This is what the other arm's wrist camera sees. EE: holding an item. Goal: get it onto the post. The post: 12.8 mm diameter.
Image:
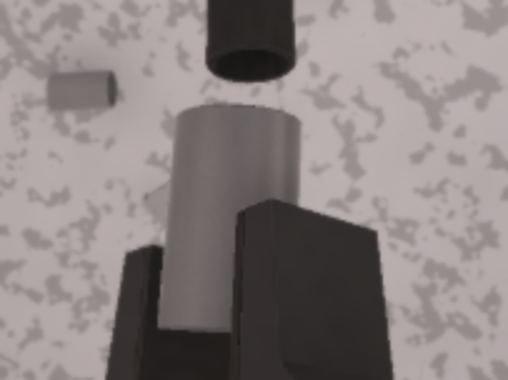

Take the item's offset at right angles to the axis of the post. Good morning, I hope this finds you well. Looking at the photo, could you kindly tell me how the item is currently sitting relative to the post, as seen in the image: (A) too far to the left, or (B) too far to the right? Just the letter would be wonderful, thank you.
A
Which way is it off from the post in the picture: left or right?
Left
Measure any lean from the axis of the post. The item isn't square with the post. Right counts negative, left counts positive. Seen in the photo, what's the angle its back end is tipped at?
4.2°
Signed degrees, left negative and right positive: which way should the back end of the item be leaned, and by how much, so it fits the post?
+4.2°
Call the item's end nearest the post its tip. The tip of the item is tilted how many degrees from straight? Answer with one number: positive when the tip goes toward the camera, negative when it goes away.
+7.5°
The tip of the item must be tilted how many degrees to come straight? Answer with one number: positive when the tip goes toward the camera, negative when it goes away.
-7.5°
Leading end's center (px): (239, 120)
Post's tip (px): (251, 65)
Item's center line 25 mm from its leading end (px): (227, 313)
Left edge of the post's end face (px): (205, 66)
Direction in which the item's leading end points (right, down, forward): [0.04, -0.93, 0.38]
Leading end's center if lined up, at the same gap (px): (252, 119)
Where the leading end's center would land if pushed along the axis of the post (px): (238, 66)
